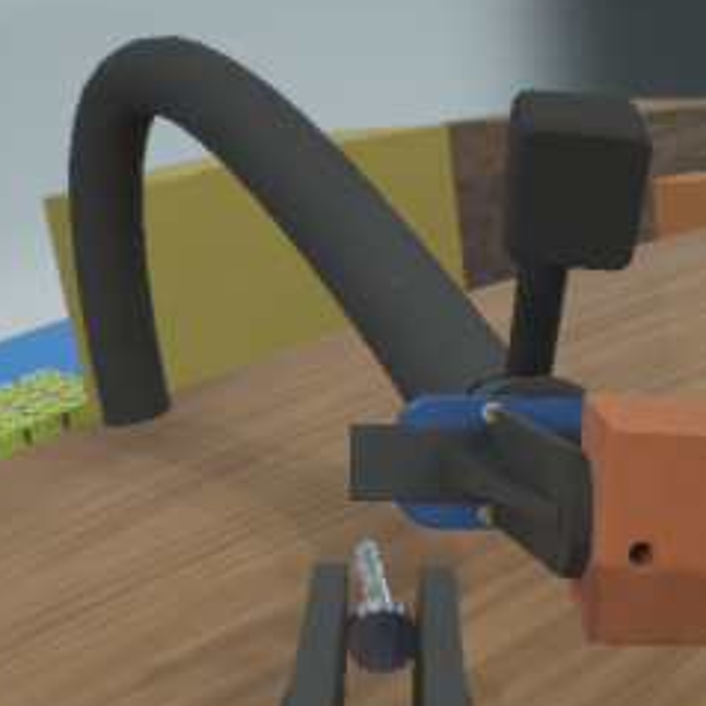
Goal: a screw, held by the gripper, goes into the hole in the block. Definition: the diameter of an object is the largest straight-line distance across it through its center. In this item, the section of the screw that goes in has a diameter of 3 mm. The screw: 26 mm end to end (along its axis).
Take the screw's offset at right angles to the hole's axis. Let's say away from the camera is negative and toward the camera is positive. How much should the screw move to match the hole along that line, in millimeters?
-14.6 mm

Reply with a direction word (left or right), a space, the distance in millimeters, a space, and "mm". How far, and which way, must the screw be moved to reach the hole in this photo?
right 33.4 mm

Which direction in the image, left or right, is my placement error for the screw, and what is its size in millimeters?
Left, 33.4 mm

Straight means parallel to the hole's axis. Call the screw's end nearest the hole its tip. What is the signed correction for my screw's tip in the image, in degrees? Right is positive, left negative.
4°

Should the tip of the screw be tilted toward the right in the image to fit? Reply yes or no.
yes

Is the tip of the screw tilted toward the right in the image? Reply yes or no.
no
